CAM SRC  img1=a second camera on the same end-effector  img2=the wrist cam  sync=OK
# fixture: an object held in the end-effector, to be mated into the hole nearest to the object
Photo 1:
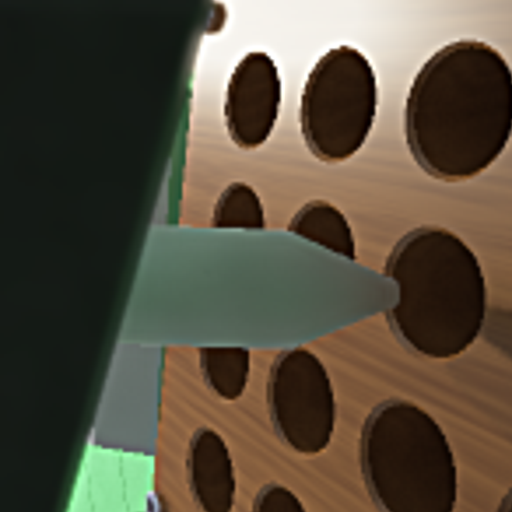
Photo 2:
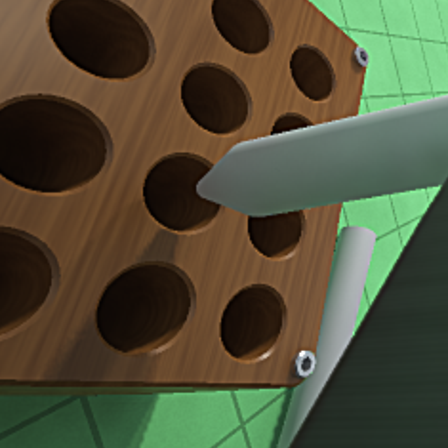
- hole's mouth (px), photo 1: (429, 294)
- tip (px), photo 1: (389, 293)
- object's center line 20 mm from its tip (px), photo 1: (240, 288)
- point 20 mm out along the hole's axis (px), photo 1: (280, 289)
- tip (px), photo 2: (205, 188)
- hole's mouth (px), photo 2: (188, 193)
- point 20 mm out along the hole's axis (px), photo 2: (258, 179)
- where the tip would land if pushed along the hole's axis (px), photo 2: (187, 192)
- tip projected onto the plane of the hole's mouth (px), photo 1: (428, 294)

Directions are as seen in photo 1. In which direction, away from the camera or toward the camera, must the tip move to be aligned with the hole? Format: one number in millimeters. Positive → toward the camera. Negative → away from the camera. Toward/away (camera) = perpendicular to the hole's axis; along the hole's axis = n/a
0.1

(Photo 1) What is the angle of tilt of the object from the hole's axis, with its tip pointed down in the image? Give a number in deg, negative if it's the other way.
0.0
